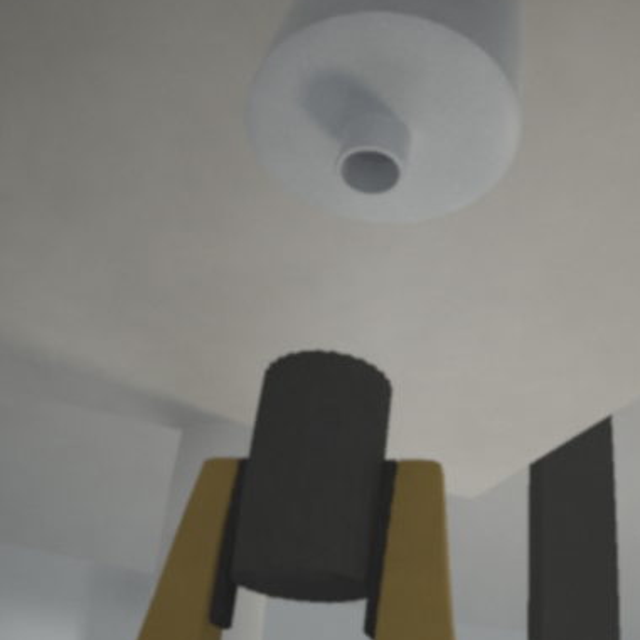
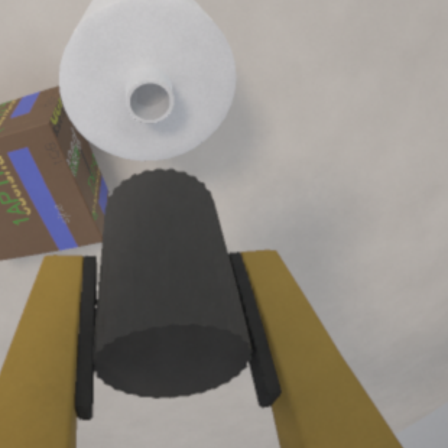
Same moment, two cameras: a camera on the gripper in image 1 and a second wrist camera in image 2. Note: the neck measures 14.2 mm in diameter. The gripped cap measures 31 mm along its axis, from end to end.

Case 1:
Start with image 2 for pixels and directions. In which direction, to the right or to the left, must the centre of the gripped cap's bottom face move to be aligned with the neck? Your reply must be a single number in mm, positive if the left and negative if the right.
-0.1

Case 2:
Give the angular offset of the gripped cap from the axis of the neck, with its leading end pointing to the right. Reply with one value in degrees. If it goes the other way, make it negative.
0.0

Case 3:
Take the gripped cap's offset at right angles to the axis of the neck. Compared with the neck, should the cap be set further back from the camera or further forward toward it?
Further forward

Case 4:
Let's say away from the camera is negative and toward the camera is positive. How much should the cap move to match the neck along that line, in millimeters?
+0.7 mm

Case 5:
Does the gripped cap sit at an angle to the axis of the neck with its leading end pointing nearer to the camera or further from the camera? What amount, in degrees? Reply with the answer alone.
0.0 deg

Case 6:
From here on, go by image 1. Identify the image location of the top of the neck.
(369, 172)

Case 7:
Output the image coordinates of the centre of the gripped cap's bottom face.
(327, 385)

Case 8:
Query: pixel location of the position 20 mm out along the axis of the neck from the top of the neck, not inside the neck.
(354, 246)

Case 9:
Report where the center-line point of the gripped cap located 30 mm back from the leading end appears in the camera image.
(303, 576)

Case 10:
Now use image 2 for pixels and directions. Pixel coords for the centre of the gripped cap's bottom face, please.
(160, 214)

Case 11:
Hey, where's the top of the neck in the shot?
(150, 101)

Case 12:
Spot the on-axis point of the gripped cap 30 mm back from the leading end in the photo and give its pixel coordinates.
(172, 358)

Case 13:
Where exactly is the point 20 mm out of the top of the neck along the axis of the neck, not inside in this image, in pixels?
(153, 135)

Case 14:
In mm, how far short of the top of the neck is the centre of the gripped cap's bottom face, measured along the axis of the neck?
49.2 mm

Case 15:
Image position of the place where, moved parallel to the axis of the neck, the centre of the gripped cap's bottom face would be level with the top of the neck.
(149, 104)

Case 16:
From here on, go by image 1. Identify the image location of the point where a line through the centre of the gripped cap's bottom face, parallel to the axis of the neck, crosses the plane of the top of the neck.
(369, 170)

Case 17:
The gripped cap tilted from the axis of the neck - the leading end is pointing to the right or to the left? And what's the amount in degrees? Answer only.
0.0 deg

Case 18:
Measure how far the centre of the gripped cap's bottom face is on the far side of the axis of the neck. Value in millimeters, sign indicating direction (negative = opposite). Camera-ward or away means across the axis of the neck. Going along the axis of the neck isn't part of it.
-0.6

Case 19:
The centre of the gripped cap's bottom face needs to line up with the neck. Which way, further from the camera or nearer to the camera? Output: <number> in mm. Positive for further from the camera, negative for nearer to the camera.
0.6
